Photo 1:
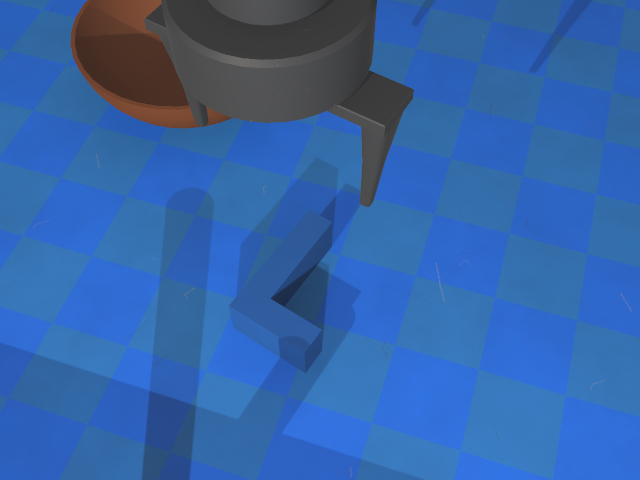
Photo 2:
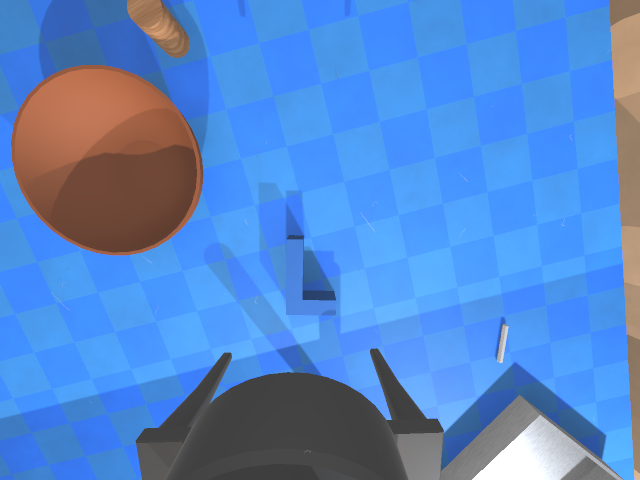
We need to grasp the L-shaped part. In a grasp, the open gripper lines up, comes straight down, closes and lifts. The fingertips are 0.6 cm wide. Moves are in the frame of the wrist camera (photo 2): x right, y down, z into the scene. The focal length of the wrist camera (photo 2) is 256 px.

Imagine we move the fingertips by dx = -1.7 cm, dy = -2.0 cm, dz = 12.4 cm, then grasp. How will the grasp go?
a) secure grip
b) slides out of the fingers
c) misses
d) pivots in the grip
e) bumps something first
a

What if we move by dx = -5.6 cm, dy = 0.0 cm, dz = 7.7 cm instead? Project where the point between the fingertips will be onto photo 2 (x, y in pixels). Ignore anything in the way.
(247, 316)

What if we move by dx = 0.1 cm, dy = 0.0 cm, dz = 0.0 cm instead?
(303, 353)
